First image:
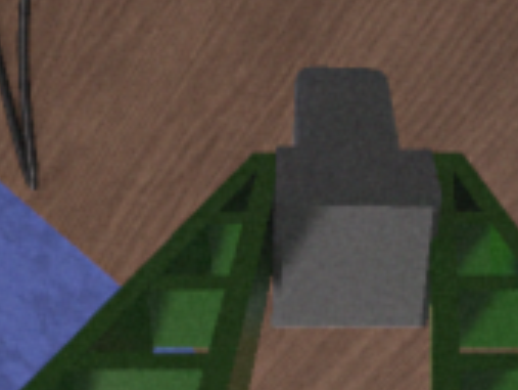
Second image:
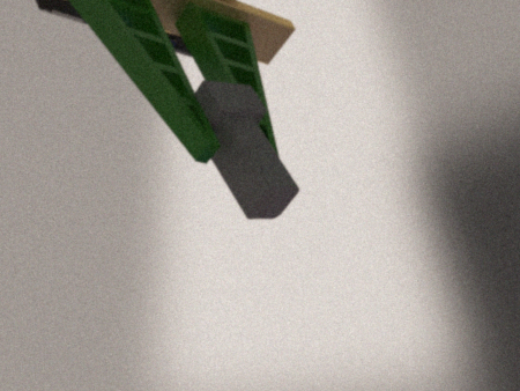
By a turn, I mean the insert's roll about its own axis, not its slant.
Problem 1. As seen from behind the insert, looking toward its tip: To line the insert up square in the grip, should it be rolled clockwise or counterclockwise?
counterclockwise
